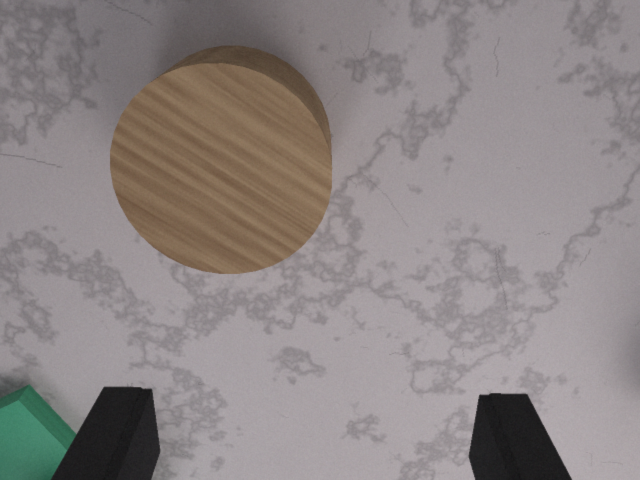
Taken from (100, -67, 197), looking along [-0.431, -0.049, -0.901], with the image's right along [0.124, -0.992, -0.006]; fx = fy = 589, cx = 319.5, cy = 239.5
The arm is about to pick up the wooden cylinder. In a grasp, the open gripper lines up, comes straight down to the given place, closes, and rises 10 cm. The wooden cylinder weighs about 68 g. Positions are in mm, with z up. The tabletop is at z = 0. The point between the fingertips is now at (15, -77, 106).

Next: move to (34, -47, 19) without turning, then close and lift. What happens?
A finger hits the wooden cylinder on the way in.

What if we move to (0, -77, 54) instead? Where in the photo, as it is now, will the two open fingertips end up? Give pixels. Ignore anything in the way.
(201, 334) and (420, 337)

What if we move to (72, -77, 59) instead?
(209, 90) and (485, 96)
